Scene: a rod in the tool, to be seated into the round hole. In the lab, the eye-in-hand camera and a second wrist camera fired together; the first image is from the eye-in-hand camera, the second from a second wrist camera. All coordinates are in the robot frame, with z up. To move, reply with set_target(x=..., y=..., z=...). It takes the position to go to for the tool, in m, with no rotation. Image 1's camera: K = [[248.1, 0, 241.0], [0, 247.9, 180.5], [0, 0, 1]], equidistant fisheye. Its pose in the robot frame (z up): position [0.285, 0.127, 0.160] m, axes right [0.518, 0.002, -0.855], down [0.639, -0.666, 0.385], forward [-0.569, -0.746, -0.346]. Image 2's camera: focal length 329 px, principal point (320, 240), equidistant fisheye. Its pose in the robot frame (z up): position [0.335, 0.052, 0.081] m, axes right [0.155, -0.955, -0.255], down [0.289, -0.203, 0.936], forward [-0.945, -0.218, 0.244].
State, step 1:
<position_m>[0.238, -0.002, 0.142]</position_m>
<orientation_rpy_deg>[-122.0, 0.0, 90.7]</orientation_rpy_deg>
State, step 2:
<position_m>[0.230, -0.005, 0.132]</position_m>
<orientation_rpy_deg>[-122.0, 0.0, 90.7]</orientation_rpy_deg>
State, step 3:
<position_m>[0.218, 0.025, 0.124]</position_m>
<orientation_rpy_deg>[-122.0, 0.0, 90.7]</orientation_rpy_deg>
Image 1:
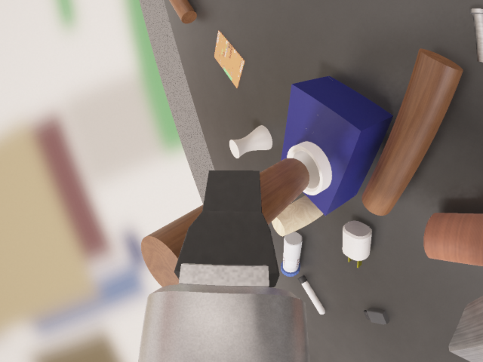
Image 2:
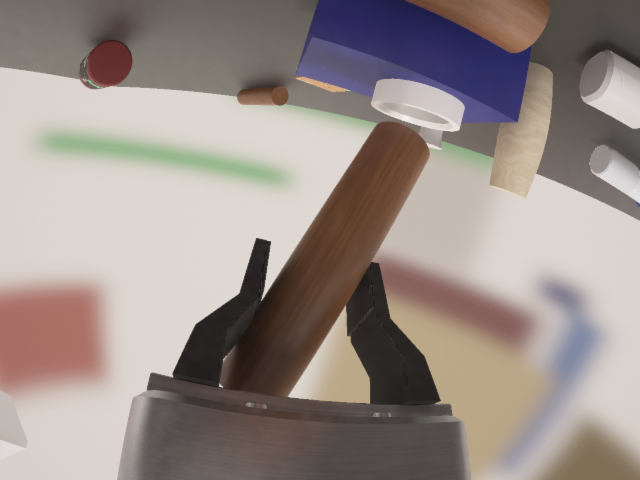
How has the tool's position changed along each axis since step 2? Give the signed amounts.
[-0.012, 0.030, -0.008]
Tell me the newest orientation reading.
[-122.0, 0.0, 90.7]
